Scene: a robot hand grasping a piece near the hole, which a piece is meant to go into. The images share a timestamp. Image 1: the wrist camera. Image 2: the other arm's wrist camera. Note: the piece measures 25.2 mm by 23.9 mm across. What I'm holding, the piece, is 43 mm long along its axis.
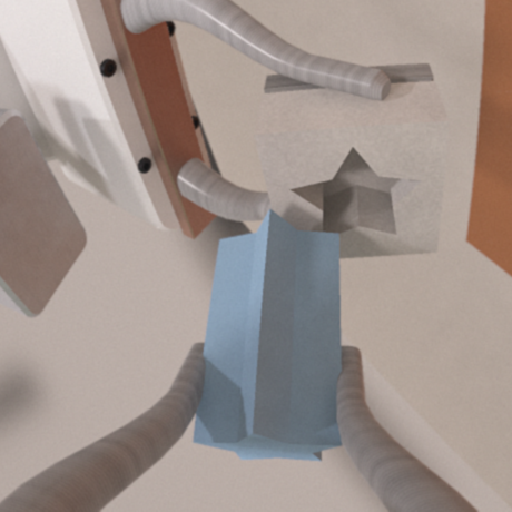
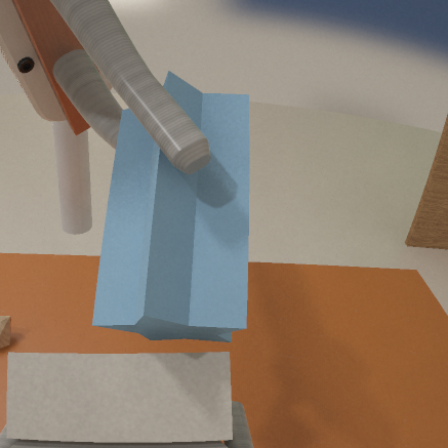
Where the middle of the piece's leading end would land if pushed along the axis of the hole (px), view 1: [282, 235]
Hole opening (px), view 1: [357, 200]
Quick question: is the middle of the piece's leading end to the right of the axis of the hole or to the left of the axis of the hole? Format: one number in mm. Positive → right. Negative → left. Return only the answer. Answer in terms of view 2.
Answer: 8.5
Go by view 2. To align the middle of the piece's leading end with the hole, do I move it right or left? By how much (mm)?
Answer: 8.5 mm left
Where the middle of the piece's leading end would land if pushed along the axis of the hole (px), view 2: [173, 353]
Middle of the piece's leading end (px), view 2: [172, 332]
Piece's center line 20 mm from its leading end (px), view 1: [276, 333]
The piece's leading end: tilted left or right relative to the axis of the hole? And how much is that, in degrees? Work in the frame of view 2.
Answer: 5 degrees left
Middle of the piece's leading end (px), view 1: [281, 248]
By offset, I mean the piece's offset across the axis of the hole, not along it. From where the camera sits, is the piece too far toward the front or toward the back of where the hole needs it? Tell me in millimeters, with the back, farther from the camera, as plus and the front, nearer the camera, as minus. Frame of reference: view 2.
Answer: -17.0 mm
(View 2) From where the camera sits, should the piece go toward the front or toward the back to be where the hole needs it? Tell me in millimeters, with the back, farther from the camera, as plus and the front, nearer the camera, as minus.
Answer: +17.0 mm
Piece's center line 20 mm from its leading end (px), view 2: [181, 218]
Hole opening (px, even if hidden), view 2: [125, 362]
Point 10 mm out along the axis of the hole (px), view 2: [125, 313]
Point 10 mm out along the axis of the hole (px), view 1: [359, 237]
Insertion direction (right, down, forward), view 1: [0.01, -0.71, 0.70]
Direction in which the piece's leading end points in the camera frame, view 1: [0.00, -0.77, 0.64]
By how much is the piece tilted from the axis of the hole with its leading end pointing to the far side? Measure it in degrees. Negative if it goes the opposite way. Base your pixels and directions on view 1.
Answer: -5
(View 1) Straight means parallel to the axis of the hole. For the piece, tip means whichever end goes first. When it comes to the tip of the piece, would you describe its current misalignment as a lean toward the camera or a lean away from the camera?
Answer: Toward
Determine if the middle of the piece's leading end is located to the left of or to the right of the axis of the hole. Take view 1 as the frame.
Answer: Left
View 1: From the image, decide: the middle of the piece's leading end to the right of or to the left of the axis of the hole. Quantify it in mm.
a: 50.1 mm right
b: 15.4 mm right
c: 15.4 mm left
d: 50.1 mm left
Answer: c
